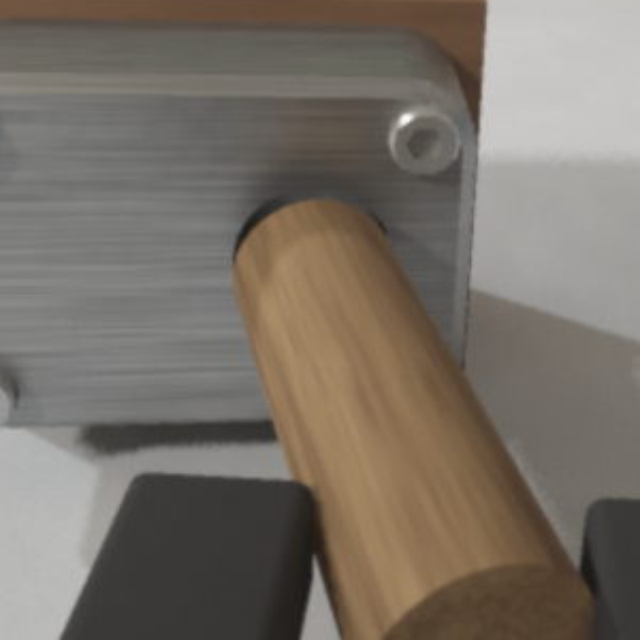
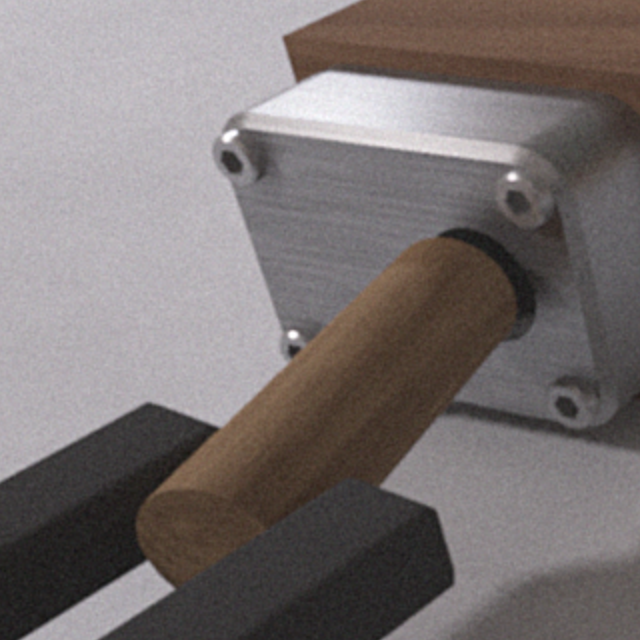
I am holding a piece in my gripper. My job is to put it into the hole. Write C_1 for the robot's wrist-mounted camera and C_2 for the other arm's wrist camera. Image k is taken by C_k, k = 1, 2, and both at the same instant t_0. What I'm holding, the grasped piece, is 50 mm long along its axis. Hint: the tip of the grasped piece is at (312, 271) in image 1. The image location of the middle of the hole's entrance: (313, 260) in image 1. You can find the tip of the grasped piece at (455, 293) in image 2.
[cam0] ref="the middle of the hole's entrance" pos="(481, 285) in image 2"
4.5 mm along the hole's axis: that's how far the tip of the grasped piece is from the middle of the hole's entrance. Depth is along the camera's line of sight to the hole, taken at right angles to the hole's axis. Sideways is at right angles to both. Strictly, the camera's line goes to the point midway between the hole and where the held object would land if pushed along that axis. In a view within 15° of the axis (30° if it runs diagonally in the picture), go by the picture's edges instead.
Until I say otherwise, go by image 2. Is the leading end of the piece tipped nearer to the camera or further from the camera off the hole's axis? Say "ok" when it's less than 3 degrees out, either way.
Further
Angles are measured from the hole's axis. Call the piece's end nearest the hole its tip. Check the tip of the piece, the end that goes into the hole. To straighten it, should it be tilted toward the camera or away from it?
Toward the camera
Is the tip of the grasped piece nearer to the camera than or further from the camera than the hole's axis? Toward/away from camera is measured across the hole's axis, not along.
Nearer
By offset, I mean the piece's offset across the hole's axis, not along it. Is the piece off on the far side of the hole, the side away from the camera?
No
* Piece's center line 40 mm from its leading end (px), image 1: (436, 554)
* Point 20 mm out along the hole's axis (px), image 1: (313, 372)
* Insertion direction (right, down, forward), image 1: [-0.14, -0.39, 0.91]
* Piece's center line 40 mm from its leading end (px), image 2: (272, 491)
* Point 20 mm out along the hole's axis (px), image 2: (371, 367)
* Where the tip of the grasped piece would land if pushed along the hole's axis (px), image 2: (479, 276)
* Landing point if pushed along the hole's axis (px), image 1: (312, 249)
